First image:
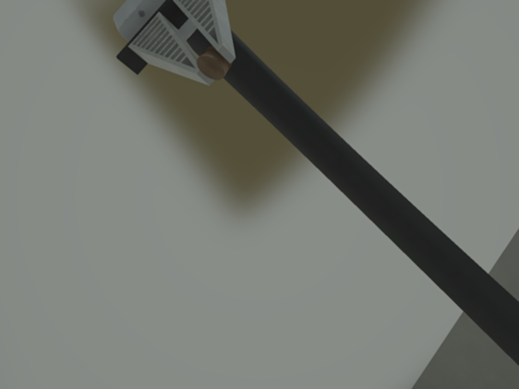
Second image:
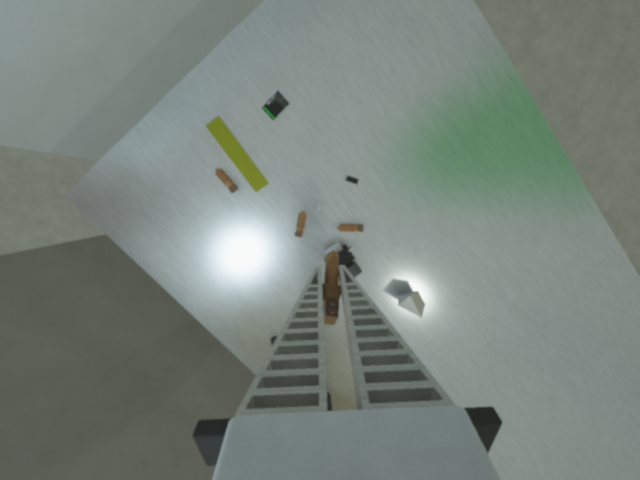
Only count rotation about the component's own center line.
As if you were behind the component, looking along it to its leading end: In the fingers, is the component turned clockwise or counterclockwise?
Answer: clockwise
